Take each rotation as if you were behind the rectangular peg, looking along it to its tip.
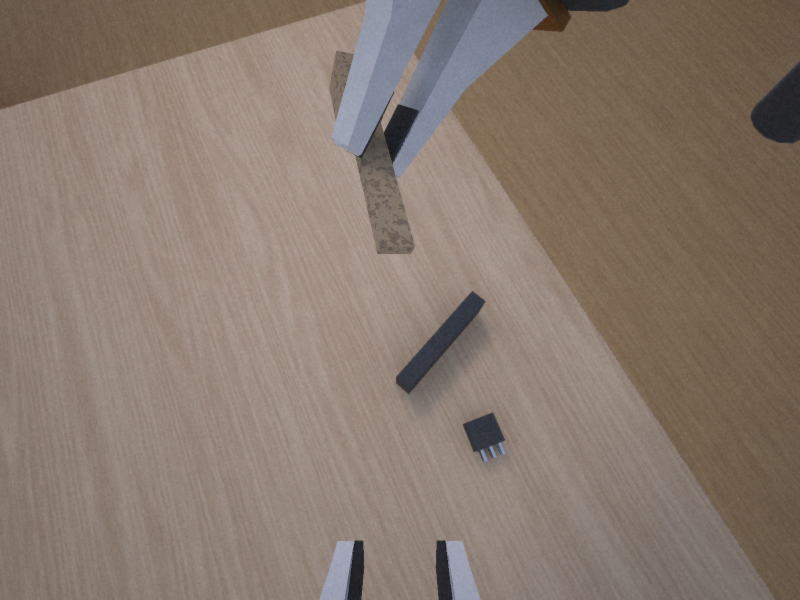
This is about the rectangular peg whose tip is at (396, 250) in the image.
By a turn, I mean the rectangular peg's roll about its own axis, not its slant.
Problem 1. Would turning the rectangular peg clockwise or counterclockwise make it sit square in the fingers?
Counterclockwise
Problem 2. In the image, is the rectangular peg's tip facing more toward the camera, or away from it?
Toward
